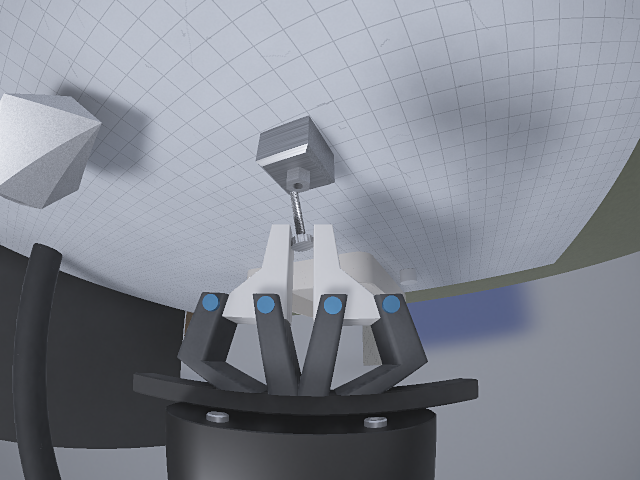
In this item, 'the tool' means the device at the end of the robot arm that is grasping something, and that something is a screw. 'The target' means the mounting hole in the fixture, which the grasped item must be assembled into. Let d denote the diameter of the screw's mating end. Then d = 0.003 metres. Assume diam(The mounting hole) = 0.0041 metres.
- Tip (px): (294, 193)
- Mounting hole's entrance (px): (297, 186)
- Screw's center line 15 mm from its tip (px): (300, 231)
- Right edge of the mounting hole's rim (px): (303, 186)
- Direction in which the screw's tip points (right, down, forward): [-0.18, -0.87, 0.46]
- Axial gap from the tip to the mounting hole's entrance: 9.7 mm
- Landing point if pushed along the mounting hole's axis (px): (295, 171)
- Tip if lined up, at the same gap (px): (296, 207)
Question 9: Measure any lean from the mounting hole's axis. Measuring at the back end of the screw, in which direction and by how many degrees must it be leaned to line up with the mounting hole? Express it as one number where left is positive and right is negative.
+10°
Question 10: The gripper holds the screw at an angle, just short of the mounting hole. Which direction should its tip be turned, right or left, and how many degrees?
Right, 10 degrees
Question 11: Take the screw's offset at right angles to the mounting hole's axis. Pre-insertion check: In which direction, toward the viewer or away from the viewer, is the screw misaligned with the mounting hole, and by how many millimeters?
Toward the viewer, 9.4 mm
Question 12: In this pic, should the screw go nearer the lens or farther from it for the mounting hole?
Farther
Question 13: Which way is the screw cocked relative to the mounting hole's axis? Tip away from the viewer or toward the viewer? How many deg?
5° away
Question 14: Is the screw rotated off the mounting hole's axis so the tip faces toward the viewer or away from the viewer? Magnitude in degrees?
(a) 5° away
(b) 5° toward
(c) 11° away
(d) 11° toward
a
